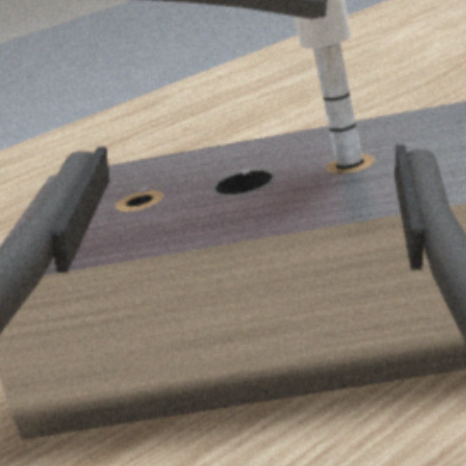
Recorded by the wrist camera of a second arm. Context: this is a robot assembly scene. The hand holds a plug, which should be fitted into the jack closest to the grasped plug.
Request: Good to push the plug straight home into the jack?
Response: Yes. It's lined up and straight, so push it straight in.
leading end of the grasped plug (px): (349,163)
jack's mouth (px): (350,163)
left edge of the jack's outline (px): (335,166)
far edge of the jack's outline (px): (349,158)
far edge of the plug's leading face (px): (349,160)
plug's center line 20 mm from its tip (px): (333,82)
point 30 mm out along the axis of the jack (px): (325,41)
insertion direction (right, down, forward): [0.19, 0.93, 0.33]
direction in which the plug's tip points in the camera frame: [0.19, 0.93, 0.33]
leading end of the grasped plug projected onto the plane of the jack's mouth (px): (350,163)
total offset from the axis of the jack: 0.0 mm
